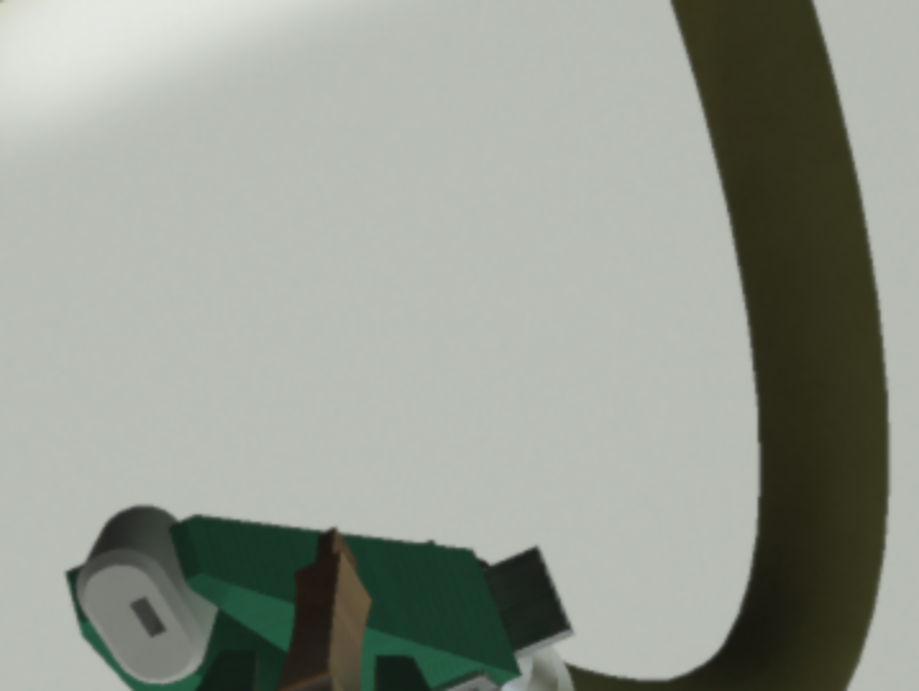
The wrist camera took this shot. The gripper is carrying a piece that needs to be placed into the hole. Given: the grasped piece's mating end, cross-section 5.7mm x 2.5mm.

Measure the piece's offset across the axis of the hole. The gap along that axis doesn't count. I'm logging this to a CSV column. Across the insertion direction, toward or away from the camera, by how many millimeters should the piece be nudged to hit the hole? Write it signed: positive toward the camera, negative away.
-18.5
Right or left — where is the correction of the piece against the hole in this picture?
Left
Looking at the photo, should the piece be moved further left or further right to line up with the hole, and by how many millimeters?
Further left, 21.8 mm
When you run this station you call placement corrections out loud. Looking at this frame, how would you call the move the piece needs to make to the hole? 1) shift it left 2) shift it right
1
